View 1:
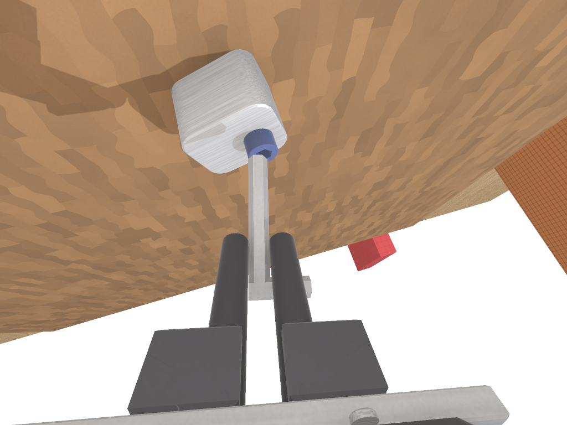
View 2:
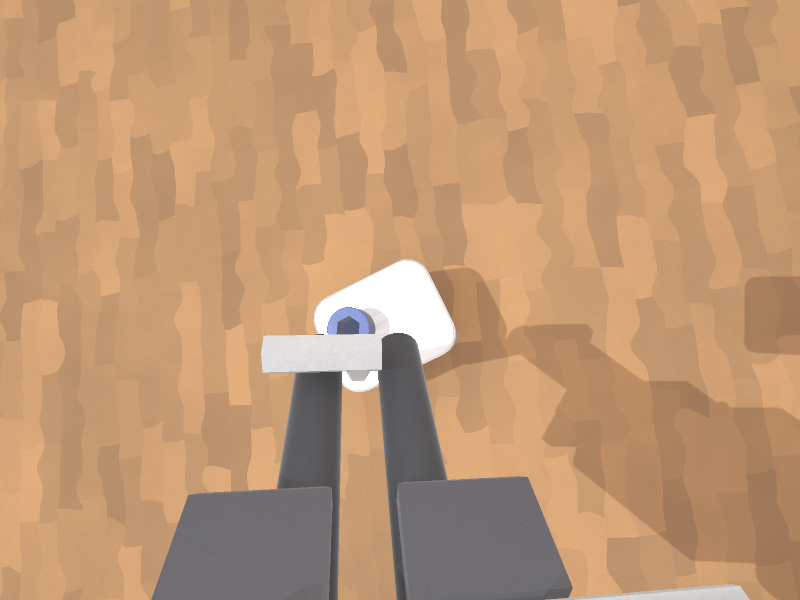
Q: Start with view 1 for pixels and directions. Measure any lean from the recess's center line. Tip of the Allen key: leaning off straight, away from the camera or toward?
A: Toward

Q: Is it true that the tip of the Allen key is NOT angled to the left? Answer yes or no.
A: yes

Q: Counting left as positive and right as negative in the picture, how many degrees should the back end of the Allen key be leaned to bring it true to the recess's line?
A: -15°

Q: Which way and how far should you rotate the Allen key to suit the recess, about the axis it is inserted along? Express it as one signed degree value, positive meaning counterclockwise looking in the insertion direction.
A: +24°

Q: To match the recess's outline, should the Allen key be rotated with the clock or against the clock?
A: against

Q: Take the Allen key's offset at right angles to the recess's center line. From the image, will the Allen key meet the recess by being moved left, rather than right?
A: No

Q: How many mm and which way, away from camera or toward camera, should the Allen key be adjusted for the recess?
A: 14.4 mm away from the camera.

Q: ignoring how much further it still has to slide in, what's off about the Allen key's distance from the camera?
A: it's too close
